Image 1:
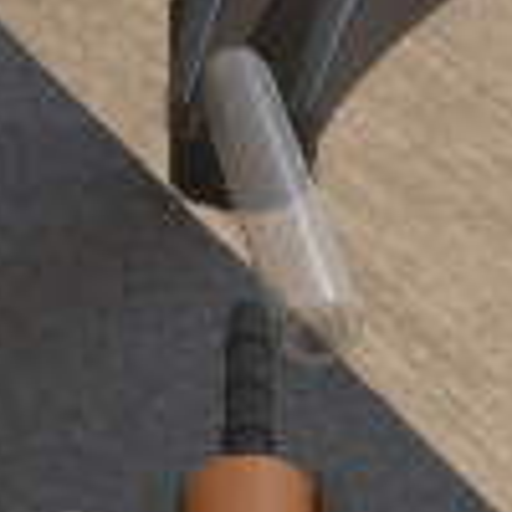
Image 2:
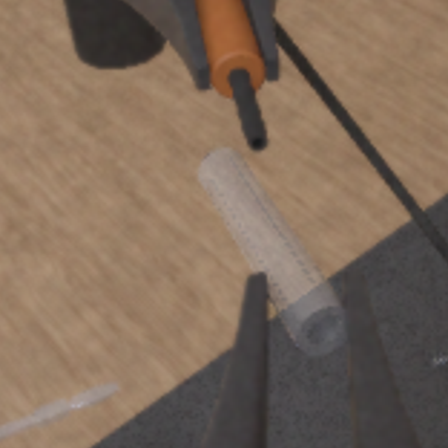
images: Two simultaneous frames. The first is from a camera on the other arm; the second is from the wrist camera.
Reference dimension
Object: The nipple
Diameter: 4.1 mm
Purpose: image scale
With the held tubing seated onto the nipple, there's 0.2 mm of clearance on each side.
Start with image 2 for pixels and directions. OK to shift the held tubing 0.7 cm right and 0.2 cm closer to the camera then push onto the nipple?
Not yet. Swing the held tubing's rear end 12 degrees left, pivoting on its leading end. Then make that move, and push it straight on.
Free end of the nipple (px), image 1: (247, 314)
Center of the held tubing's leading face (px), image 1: (321, 336)
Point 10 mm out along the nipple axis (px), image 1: (247, 243)
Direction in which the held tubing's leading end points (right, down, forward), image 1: [0.20, 0.62, -0.76]
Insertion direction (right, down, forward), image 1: [0.00, 0.60, -0.80]
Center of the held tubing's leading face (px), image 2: (220, 168)
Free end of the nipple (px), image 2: (258, 143)
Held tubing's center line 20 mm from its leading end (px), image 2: (265, 238)
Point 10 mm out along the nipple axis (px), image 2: (269, 180)
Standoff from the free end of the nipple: 0.1 cm
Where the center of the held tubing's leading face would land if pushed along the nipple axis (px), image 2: (220, 165)
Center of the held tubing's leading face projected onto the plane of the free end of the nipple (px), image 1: (322, 342)
